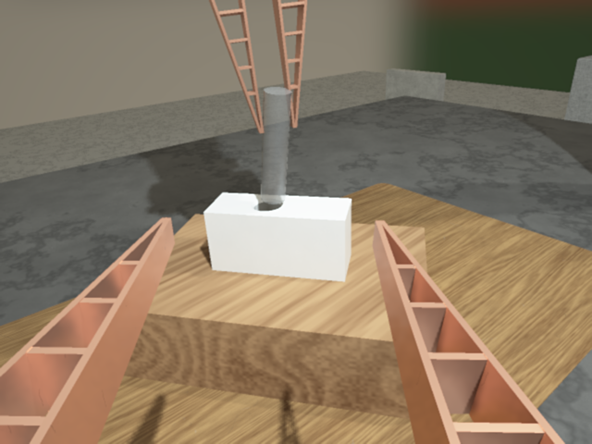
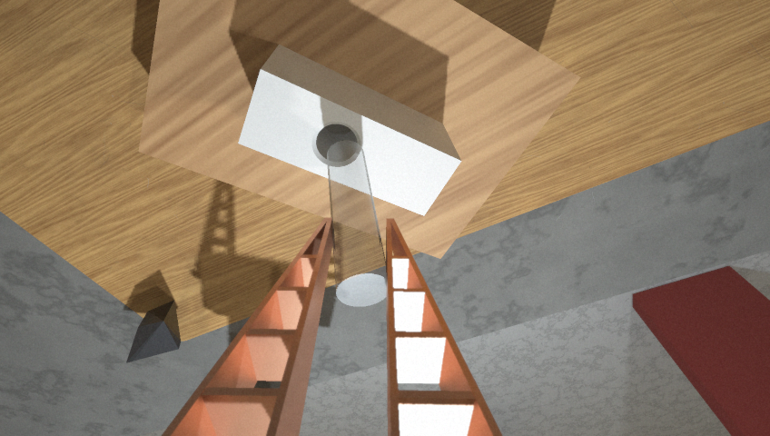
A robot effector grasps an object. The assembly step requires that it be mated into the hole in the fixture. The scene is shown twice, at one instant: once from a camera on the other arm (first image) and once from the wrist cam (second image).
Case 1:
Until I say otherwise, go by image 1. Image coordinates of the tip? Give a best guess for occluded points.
[272, 199]

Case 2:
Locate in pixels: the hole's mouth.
[267, 204]

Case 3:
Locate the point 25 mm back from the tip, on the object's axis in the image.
[274, 165]

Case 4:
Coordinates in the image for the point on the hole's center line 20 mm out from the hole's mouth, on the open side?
[264, 177]

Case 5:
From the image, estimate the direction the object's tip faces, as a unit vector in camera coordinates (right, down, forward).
[-0.07, 0.85, 0.53]

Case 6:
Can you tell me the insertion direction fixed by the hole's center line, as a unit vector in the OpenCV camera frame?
[0.05, 0.90, 0.44]

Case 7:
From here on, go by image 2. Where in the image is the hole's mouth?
[336, 145]

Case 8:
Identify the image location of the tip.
[345, 155]

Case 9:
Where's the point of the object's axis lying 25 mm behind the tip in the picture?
[350, 190]

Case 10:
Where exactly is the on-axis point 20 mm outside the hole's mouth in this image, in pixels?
[334, 166]

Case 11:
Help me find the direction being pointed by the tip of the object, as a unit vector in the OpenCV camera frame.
[-0.14, -0.68, 0.72]

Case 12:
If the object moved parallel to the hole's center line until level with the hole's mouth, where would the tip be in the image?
[345, 150]

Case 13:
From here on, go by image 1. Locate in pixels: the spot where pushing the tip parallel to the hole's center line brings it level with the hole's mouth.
[273, 205]

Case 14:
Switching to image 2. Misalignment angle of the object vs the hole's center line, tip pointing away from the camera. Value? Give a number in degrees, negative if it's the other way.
-6.7

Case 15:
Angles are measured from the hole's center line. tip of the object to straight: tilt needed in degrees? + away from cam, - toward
+6.7°

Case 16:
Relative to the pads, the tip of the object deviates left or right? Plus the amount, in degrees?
8.6° left

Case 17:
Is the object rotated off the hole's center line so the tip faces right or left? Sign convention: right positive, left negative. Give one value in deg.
-5.7

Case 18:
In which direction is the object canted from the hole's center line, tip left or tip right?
left

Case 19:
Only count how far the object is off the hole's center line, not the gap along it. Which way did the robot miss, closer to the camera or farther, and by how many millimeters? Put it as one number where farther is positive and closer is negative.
+2.1 mm

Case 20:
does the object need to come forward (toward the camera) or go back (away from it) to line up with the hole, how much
forward, 2.1 mm

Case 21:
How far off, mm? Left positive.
-4.2 mm

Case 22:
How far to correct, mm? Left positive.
4.2 mm

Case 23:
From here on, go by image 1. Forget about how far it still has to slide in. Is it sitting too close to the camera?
Yes

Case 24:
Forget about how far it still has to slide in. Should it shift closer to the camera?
No
